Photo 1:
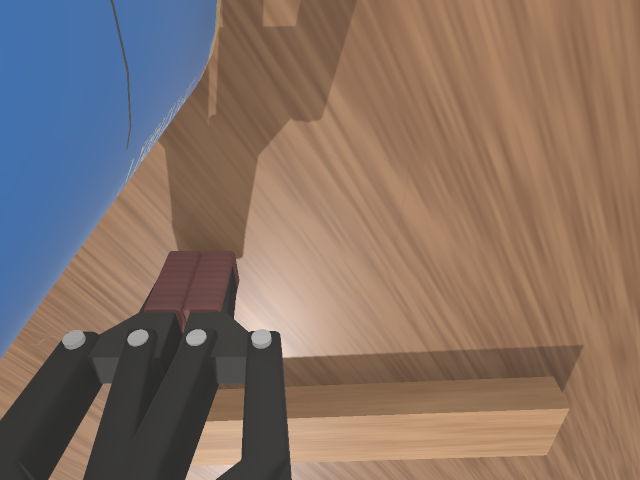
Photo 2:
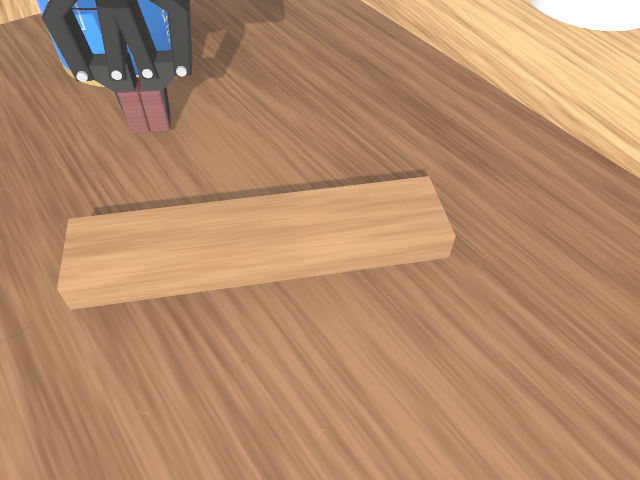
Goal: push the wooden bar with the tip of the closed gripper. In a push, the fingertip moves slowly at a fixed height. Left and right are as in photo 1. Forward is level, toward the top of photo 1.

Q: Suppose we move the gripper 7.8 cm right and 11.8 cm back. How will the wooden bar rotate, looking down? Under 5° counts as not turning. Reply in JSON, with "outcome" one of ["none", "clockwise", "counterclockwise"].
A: {"outcome": "none"}

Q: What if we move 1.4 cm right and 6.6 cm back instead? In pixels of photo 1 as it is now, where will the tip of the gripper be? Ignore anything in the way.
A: [266, 393]
